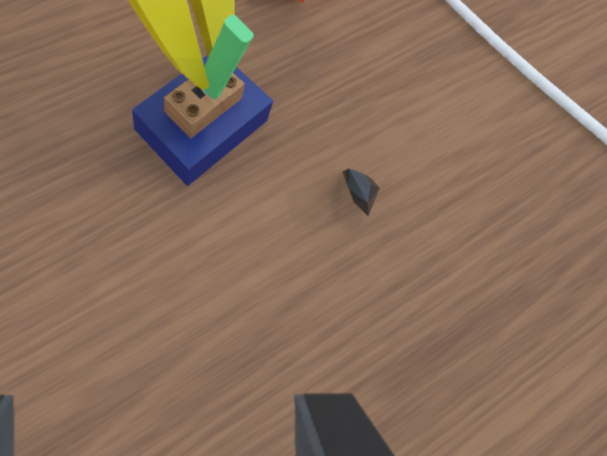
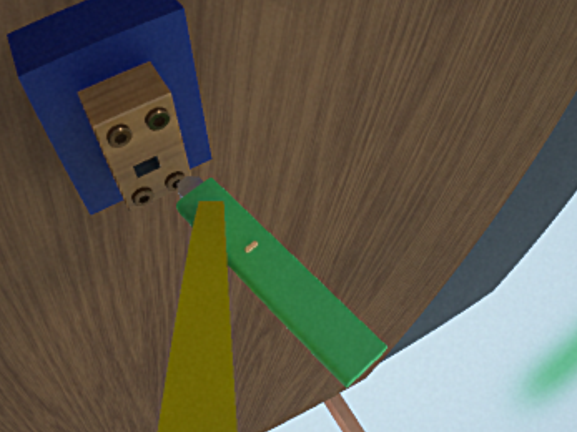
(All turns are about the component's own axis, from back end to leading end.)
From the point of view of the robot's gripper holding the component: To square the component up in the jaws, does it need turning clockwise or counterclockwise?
clockwise
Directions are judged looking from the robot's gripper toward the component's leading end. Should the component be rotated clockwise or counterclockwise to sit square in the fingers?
clockwise
